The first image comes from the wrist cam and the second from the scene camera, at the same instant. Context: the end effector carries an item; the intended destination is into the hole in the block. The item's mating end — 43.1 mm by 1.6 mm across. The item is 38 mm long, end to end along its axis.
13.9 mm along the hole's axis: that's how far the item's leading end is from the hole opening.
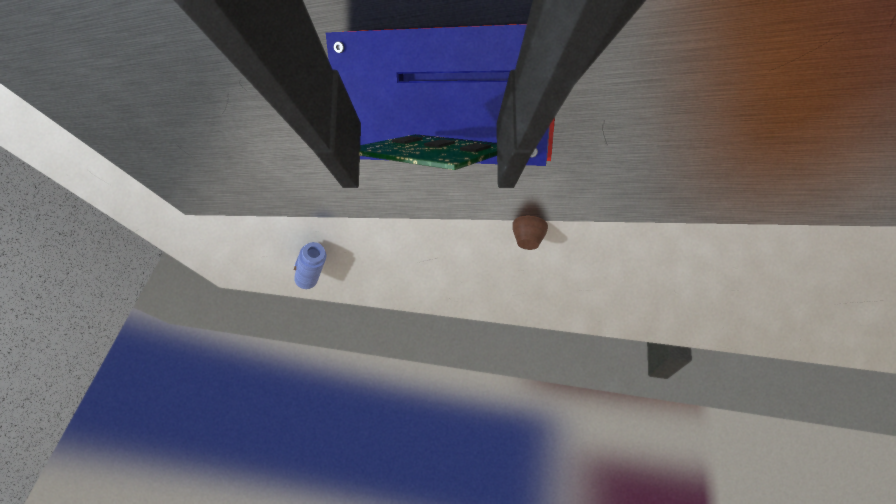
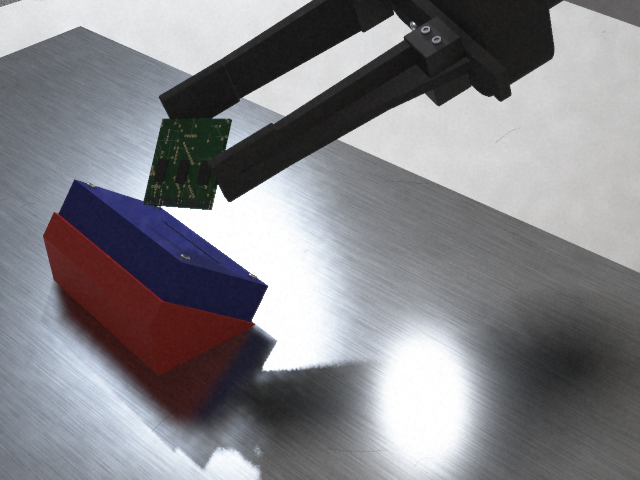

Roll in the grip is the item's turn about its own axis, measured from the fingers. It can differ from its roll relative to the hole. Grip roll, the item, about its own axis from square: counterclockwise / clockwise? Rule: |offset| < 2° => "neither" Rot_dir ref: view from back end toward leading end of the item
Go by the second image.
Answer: neither
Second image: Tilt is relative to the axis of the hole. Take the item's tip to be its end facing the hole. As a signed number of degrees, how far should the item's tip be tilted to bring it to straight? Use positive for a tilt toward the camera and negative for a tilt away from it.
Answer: -15°
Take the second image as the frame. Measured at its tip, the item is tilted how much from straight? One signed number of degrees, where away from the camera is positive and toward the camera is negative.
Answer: -15°
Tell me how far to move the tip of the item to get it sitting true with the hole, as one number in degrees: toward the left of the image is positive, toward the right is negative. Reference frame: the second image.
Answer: 13°
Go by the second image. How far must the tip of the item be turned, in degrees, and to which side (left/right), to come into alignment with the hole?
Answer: 13 degrees, left
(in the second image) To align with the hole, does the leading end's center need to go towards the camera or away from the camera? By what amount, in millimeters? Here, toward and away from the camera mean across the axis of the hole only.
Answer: 19.1 mm away
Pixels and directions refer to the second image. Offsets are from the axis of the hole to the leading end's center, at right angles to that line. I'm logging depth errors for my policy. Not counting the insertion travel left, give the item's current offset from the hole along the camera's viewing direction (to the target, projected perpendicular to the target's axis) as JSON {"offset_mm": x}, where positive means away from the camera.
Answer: {"offset_mm": -19.1}
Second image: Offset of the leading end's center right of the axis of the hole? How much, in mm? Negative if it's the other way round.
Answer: -12.3
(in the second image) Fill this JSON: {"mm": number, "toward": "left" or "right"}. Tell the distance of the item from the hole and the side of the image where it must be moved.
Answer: {"mm": 12.3, "toward": "right"}
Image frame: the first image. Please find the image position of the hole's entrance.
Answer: x=453, y=76
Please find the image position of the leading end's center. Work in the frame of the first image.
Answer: x=462, y=141
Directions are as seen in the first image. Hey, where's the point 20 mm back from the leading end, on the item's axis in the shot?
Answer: x=429, y=149
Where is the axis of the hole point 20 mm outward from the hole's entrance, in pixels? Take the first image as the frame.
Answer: x=439, y=78
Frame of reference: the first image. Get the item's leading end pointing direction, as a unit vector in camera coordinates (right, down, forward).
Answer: [0.56, -0.31, 0.77]
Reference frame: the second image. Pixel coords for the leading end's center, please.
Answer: x=176, y=207
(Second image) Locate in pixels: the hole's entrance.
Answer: x=192, y=242
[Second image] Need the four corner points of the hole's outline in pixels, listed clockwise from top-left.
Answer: x=162, y=221, x=167, y=222, x=223, y=264, x=218, y=262
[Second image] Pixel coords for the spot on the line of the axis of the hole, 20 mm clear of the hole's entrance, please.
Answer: x=212, y=200
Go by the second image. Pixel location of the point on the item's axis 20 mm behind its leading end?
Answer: x=186, y=160
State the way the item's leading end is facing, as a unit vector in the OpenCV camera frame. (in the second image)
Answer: [-0.20, 0.97, -0.11]
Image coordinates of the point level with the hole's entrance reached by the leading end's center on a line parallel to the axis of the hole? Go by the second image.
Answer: x=162, y=237
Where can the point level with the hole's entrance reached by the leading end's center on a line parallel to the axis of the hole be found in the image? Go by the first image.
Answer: x=469, y=135
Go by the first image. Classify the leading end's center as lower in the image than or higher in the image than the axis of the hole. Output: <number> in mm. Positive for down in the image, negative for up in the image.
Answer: 21.6
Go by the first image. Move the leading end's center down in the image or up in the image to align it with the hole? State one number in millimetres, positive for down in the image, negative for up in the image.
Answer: -21.6
